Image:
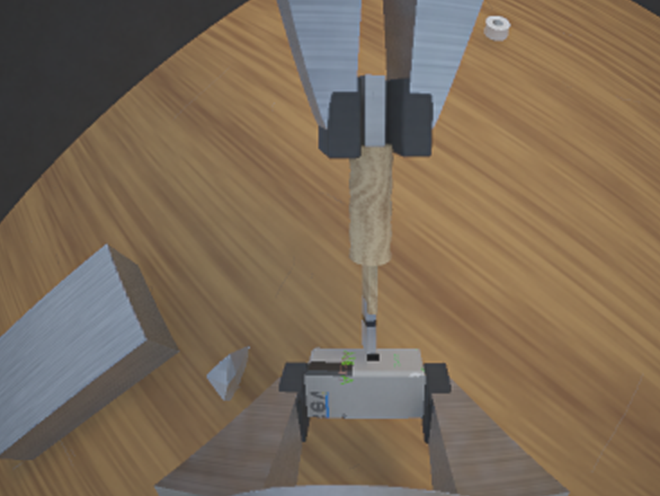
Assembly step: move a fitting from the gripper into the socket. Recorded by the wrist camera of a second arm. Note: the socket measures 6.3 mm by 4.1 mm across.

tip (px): (369, 348)
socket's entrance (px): (373, 357)
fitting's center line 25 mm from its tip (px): (369, 276)
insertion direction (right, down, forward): [0.00, 0.99, 0.15]
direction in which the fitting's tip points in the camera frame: [-0.01, 0.96, 0.29]
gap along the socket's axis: 5 mm
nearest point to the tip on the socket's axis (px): (373, 343)
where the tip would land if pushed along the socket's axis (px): (369, 362)
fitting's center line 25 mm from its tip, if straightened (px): (369, 272)
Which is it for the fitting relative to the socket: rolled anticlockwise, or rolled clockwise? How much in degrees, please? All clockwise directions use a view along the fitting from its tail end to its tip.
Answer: Hard to tell from this view: probably between 10° clockwise and 37° anticlockwise. I'd look again from closer, or from another side.
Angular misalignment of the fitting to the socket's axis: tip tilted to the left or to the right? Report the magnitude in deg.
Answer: 1° left
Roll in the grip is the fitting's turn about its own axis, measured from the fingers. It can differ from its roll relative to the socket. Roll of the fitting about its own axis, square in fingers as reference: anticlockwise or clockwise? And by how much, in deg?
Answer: Can't tell exactly from this view: somewhere between 12° clockwise and 36° anticlockwise. I'd look again from closer, or from another side.
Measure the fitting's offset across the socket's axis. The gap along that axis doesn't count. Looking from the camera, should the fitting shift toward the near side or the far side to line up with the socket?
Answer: Far side
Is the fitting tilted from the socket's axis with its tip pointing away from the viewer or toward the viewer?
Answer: away
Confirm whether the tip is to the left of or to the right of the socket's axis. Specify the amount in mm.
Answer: 1 mm left
